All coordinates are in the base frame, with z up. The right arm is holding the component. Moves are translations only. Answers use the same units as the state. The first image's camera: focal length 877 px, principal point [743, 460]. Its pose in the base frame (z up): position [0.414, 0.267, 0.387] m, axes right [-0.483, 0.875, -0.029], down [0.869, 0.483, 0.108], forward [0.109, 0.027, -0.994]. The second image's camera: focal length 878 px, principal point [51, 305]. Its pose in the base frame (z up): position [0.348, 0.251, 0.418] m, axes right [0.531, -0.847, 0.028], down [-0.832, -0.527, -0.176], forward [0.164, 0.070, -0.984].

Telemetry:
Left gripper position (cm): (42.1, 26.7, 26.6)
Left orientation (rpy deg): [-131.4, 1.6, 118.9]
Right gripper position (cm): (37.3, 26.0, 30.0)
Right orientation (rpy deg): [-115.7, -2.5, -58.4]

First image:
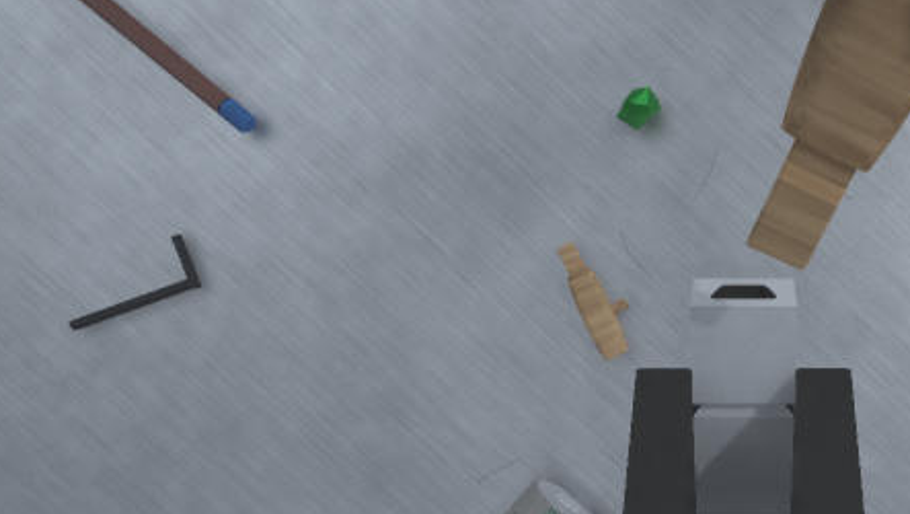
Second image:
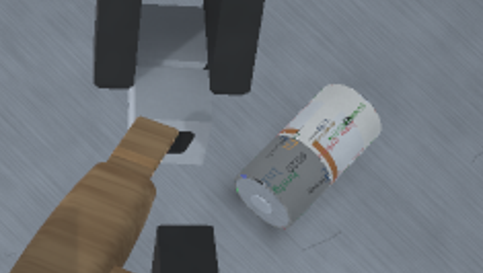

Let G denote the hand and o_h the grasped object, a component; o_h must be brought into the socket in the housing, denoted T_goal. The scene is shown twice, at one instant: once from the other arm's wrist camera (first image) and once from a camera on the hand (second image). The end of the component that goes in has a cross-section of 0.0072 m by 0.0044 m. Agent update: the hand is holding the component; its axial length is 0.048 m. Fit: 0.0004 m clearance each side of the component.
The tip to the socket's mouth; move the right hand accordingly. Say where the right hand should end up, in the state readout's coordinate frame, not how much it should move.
(37.8, 25.8, 28.8)

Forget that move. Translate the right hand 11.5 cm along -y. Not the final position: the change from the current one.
(0.0, -11.5, 0.0)
